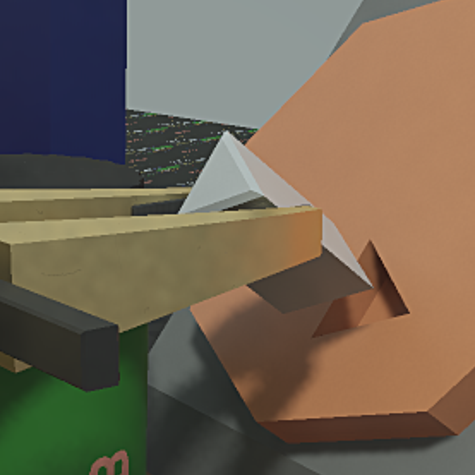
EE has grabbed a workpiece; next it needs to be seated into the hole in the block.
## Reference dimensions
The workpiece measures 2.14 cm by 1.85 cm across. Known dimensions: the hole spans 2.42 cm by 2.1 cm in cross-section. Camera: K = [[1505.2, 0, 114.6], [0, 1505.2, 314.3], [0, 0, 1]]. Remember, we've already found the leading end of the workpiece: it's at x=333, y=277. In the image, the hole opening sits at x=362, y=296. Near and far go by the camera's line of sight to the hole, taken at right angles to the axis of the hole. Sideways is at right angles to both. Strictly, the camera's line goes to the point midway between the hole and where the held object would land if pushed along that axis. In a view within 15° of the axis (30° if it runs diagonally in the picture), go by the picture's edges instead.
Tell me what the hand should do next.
Tilt the workpiece's rear end 3° away from the viewer, pivoting on its tip. Twist it 3° clockwise, as seen from its rear end. Shift the workpiece 1 mm toward the top of the picture and 1 mm toward the viewer. Then guide it straight in.
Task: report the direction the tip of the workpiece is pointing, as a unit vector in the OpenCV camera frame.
[0.65, 0.45, 0.62]
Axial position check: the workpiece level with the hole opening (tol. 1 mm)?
no
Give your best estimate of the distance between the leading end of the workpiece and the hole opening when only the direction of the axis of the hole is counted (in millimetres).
9 mm
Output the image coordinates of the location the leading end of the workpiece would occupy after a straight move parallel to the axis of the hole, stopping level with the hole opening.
x=357, y=297
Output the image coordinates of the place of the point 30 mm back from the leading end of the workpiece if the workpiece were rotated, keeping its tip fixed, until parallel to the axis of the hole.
x=238, y=201
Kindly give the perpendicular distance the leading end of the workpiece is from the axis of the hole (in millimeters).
1 mm
